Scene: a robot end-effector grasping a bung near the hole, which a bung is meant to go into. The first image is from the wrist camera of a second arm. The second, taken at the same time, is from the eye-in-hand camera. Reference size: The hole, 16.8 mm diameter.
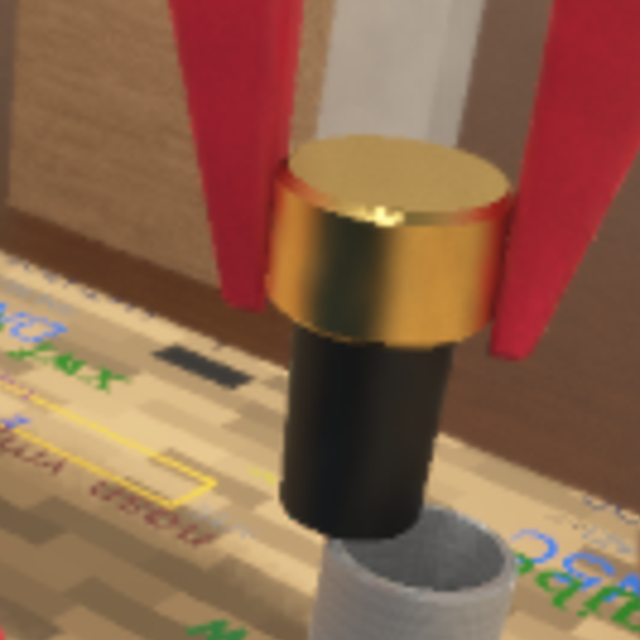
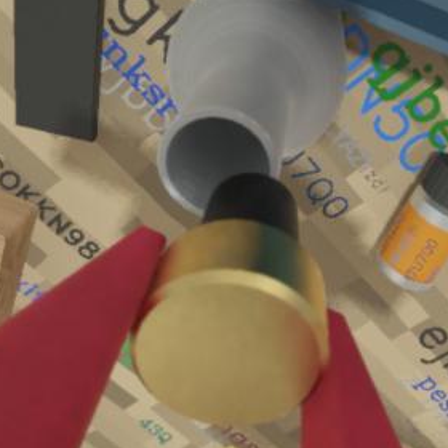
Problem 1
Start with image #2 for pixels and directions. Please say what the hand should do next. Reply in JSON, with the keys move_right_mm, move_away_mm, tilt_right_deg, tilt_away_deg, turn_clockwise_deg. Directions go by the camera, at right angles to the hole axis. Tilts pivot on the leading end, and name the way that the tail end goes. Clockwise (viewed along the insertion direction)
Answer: {"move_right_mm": -7.7, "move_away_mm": -5.9, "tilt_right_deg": -2, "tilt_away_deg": 2, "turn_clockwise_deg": 0}
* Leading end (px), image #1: (350, 502)
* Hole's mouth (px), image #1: (422, 546)
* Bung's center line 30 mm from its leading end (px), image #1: (388, 233)
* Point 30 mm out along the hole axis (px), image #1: (480, 268)
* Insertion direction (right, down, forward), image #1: [-0.11, 0.86, 0.49]
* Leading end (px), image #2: (252, 214)
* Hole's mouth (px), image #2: (217, 167)
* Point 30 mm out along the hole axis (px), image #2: (173, 271)
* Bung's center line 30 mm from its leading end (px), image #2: (234, 326)
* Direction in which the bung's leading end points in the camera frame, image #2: [-0.01, -0.46, 0.89]
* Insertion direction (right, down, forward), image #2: [0.03, -0.49, 0.87]
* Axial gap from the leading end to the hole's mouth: 0.5 mm
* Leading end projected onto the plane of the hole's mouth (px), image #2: (253, 212)
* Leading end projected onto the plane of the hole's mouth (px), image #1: (349, 507)

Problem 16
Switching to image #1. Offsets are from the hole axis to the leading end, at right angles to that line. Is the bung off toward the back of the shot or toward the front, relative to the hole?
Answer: Toward the back

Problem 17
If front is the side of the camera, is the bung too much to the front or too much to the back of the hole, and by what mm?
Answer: Too much to the back, 5.3 mm.
